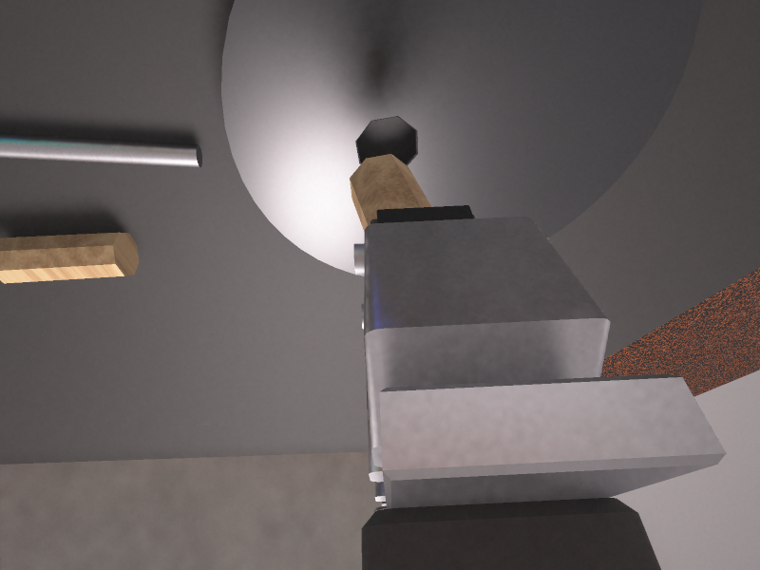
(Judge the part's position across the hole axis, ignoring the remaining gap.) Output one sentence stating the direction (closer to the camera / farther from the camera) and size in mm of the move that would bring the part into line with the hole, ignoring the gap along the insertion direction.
Move it 4.1 mm farther from the camera.
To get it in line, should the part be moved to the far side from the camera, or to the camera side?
To the far side from the camera, 4.1 mm.
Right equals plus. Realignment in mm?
5.4 mm
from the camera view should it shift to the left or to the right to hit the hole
to the right
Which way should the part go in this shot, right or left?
It should go right.
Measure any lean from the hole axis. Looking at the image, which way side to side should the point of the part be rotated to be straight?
Right
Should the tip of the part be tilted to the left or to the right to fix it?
The tip should be tilted to the right.
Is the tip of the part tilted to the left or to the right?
The tip is tilted to the left.
